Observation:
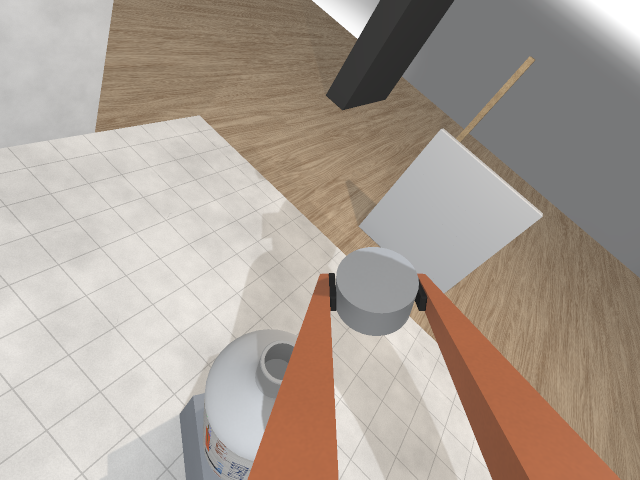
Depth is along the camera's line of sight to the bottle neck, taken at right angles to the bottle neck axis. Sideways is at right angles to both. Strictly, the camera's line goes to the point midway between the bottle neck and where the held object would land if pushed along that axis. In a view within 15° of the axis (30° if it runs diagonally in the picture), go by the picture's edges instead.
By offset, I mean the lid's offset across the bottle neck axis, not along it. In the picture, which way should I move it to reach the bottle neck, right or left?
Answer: left
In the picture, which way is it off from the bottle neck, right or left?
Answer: right
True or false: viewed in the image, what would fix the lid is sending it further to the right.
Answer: False
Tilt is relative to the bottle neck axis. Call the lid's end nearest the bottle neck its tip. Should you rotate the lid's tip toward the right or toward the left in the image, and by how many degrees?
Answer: Toward the left, 14°
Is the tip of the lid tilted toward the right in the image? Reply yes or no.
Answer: yes
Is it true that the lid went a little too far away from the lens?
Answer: Yes
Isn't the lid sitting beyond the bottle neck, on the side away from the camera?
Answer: Yes
